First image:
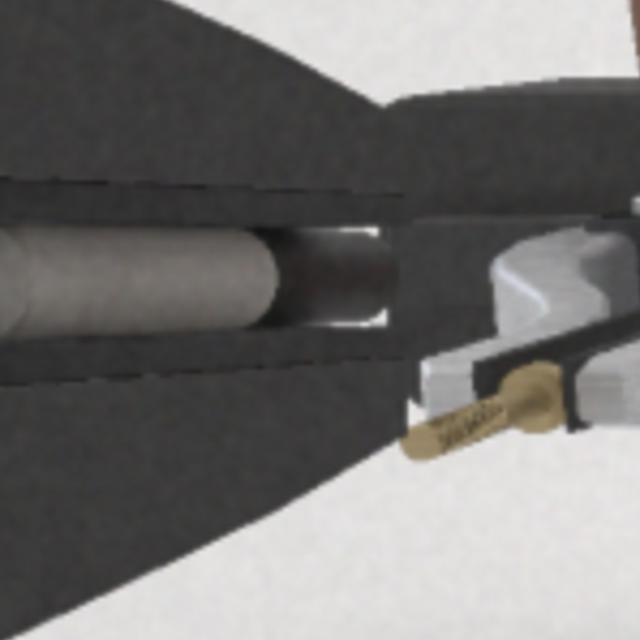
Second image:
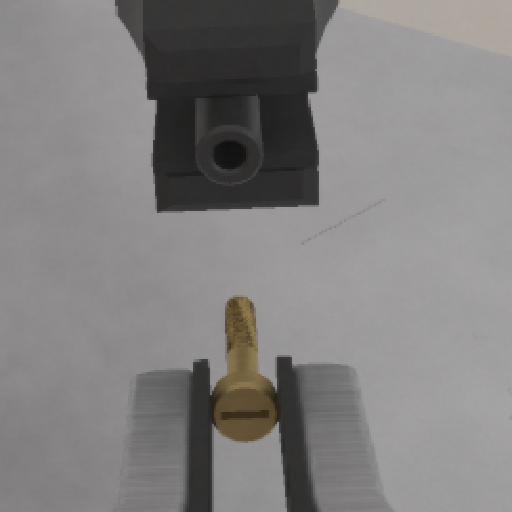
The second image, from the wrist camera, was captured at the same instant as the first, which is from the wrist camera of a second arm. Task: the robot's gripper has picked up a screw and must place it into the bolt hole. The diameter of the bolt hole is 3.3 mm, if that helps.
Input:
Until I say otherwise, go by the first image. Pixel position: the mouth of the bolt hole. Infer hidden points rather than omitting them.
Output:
(354, 276)

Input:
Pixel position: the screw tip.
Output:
(418, 444)

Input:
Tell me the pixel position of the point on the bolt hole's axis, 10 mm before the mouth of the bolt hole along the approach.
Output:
(438, 275)

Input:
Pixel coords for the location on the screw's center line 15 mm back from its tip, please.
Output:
(528, 402)

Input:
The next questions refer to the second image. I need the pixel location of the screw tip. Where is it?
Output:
(239, 308)

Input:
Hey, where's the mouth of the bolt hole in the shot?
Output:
(229, 157)

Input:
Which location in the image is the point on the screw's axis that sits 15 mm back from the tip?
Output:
(244, 395)

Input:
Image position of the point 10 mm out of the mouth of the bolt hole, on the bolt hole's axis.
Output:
(232, 211)

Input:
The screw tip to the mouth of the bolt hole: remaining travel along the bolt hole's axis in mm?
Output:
7.5 mm

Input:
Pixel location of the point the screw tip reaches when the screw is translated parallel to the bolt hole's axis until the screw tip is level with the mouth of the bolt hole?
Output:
(237, 263)

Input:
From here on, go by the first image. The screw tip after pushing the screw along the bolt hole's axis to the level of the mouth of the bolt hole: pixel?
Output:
(354, 453)

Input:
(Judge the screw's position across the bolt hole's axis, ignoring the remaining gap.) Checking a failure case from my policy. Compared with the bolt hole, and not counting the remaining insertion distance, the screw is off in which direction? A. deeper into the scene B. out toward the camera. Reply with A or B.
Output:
A

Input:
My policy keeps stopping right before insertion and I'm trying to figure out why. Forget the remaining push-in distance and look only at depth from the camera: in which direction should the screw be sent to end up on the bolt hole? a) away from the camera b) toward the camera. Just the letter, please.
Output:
b

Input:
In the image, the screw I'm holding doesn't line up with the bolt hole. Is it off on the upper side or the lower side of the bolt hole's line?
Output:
lower

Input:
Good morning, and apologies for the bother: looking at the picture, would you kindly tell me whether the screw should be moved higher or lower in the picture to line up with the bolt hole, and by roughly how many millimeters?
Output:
Higher, by 12.6 mm

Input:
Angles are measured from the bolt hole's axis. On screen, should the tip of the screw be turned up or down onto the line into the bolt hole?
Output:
up

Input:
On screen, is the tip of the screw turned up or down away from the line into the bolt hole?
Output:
down

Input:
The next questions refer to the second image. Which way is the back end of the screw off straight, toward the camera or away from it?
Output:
Toward the camera, by 8°.

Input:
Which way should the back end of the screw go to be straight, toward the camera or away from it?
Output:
Away from the camera, by 8°.
